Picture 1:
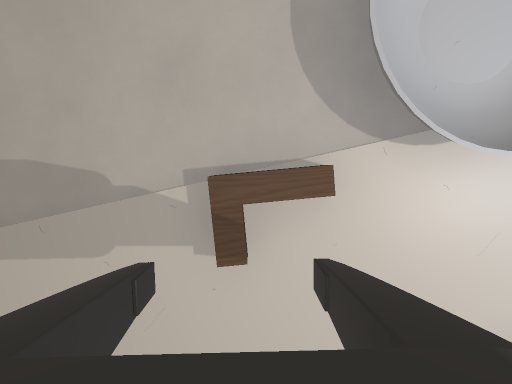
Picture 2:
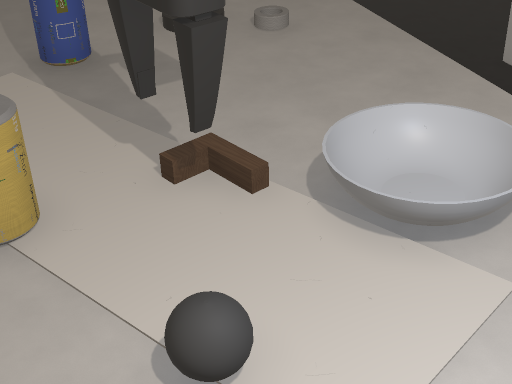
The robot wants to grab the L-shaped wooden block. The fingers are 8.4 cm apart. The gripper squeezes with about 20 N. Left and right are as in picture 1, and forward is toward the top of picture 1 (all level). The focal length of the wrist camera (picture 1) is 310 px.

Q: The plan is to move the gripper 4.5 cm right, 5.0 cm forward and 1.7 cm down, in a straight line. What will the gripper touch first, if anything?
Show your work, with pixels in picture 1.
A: Path of the gripper's tip: (234, 275) to (313, 179)
Height above the table: 6.9 cm to 5.3 cm
Nothing is in the way.
Answer: Nothing

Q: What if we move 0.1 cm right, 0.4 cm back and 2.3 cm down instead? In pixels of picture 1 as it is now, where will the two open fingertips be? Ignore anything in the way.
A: (169, 269) and (307, 266)

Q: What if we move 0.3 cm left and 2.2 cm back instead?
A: (151, 317) and (307, 314)
